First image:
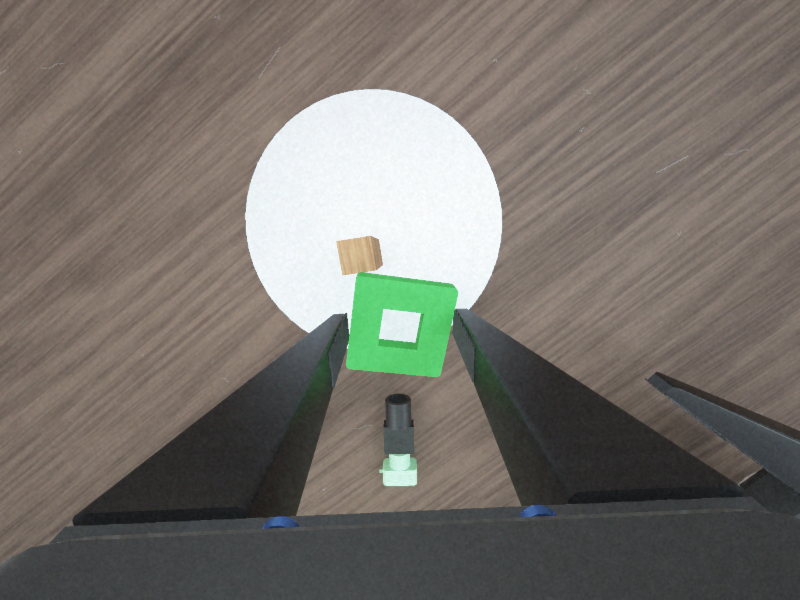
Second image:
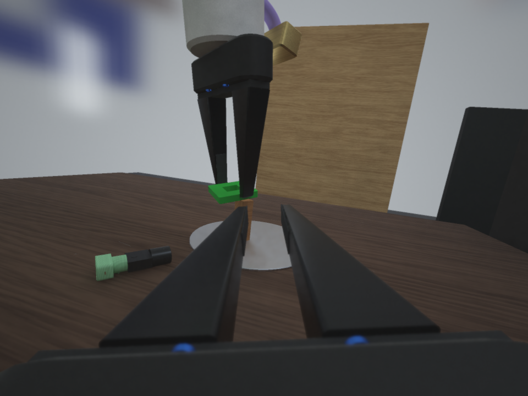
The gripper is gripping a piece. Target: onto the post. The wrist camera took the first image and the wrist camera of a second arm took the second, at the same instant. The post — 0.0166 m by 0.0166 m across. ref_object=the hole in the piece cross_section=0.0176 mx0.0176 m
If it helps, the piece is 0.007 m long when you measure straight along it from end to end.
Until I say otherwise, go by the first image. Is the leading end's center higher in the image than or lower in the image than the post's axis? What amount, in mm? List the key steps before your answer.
Leading end at [399, 323], post at [356, 255]
Gap along the axis ≈ 12.0 mm
Pushed straight on, it lands at [399, 317]
Its miss has a component of 62.0 px down in the image
Scale that way ≈ 2.06 px/mm
Offset = 62.0 / 2.06 = 30.1 mm
Answer: 30.1 mm lower
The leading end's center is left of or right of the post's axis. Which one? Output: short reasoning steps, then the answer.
Leading end at [399, 323], post at [356, 255]
Gap along the axis ≈ 12.0 mm
Pushed straight on, it lands at [399, 317]
Its miss has a component of 43.0 px right
Scale that way ≈ 2.07 px/mm
Offset = 43.0 / 2.07 = 20.8 mm
Answer: right
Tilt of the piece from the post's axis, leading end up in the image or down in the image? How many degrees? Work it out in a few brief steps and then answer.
Leading end at [399, 323]
10 mm back along its center line: [401, 332]
If it were straight, that would be at [399, 328]
The difference has a component of 4.4 px down in the image
At about 2.3 px/mm, that's 4.4 / 2.3 = 1.9 mm
Its rear end leans asin(1.9 / 10) = 11° that way, so its leading end points up in the image
Answer: 11° up
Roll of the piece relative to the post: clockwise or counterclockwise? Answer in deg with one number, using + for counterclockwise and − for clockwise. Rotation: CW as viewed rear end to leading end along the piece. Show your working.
Across its leading end, its midline runs from [351, 317] to [445, 328]
Matched to the post, that would run from [352, 331] to [446, 315]
So it's rolled about 17° clockwise
Answer: -17
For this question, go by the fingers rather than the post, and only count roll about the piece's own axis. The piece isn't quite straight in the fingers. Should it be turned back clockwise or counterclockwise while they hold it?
It should be turned back counterclockwise, 11 degrees.
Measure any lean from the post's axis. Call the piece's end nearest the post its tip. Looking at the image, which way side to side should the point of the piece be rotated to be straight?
Right
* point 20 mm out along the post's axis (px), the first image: [349, 256]
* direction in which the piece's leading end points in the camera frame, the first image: [-0.07, -0.34, 0.94]
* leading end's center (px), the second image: [232, 194]
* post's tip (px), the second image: [244, 199]
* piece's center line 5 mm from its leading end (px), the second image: [232, 190]
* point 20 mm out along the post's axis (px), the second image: [245, 184]
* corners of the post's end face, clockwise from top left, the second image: [235, 198], [245, 197], [253, 200], [243, 201]
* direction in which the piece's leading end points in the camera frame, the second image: [0.00, 0.93, 0.37]
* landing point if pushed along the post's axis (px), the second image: [231, 204]
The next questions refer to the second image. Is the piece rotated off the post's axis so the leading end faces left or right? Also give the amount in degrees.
7° right
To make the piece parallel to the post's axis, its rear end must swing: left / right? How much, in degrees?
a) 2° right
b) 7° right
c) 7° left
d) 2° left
b
